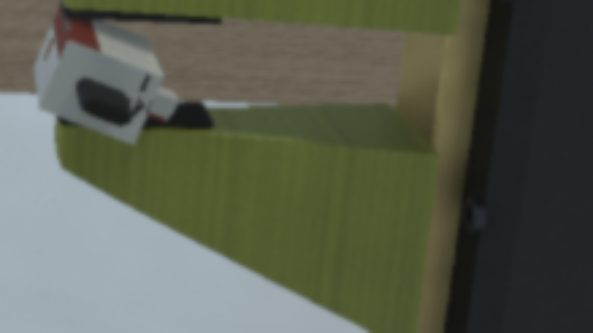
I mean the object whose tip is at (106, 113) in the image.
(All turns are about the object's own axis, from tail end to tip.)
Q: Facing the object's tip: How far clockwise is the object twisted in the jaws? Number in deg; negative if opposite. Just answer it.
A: 19
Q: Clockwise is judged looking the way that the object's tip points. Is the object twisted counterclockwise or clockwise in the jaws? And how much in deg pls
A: 19° counterclockwise
